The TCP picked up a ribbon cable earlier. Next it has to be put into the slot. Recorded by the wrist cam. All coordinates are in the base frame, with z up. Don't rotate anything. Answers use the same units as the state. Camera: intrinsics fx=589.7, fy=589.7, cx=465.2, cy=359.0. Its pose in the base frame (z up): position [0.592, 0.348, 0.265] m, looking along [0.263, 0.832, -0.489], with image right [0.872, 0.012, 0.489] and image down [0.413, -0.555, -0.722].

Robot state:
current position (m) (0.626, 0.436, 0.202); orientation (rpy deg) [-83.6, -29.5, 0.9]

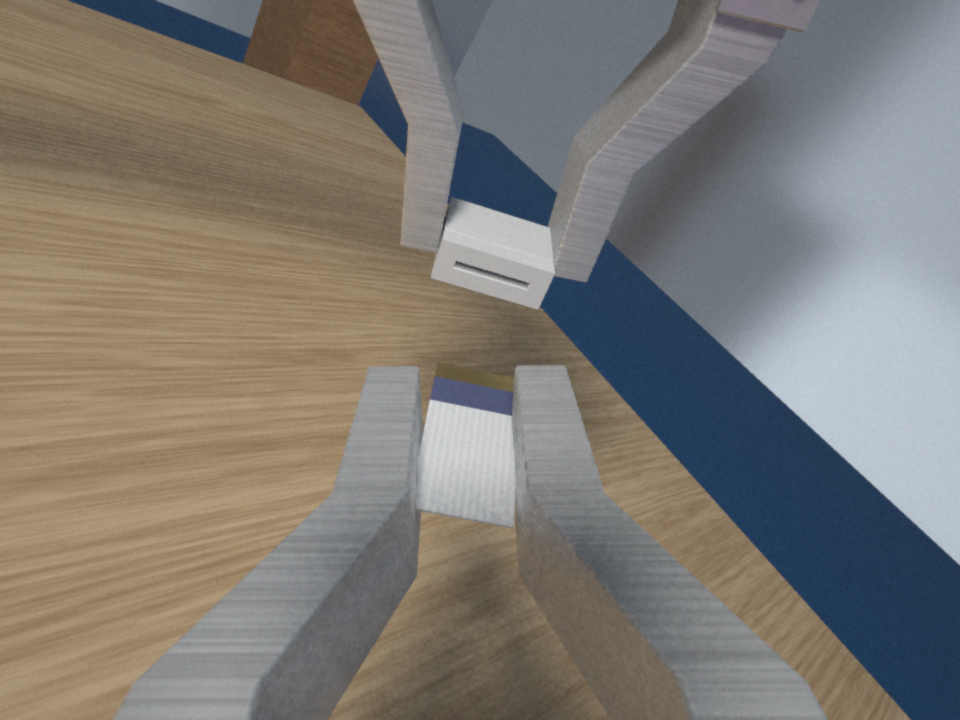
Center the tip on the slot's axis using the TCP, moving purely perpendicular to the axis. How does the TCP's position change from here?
(-0.001, -0.001, 0.005)
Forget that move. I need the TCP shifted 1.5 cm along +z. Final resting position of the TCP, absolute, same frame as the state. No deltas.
(0.626, 0.436, 0.217)
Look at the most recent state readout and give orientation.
[-83.6, -29.5, 0.9]
